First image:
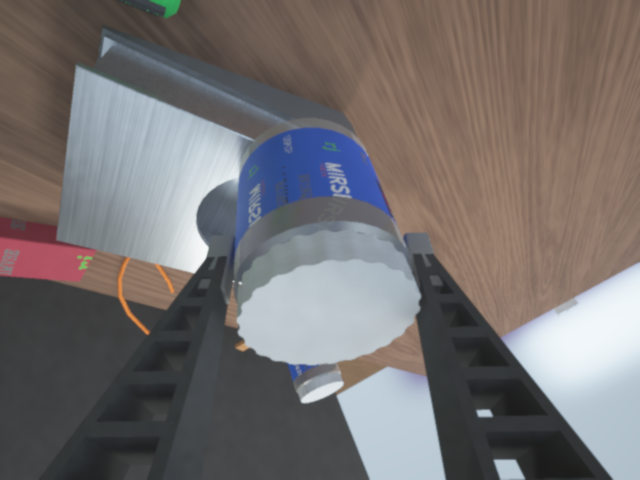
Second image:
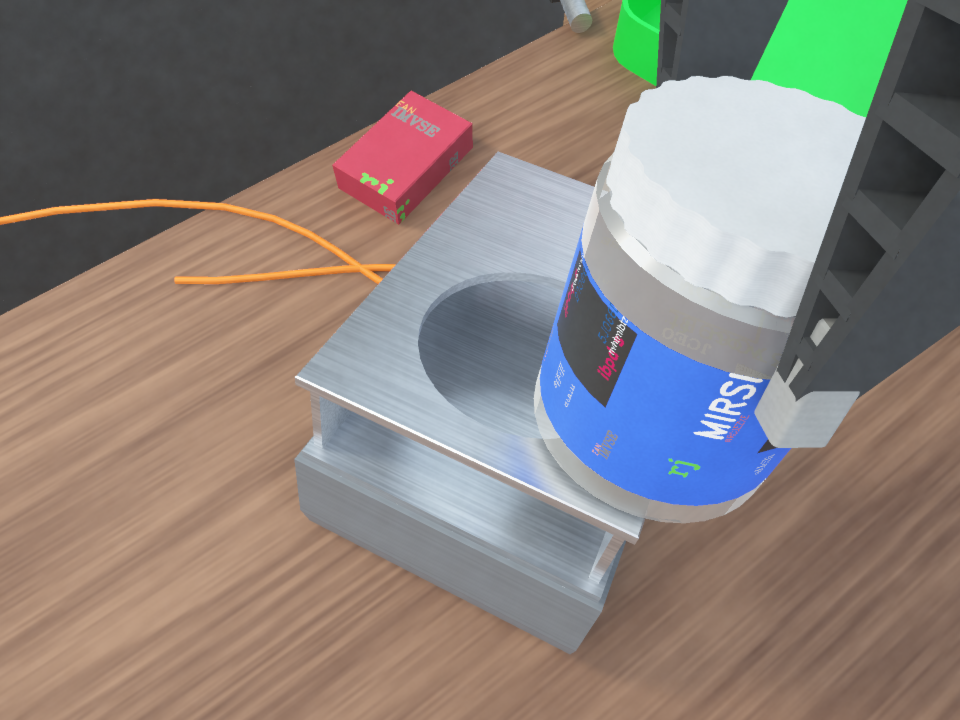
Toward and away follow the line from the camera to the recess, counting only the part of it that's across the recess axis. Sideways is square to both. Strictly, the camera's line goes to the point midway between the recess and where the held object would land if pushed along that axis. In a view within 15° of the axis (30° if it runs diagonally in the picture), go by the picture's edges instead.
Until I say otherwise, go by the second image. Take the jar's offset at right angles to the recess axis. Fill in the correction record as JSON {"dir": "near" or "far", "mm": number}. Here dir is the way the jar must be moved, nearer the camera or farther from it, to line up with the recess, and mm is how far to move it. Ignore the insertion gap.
{"dir": "far", "mm": 11}
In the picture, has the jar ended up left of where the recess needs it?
No
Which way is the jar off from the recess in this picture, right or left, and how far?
Right, 38 mm
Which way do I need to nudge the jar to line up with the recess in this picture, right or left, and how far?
Left, 38 mm
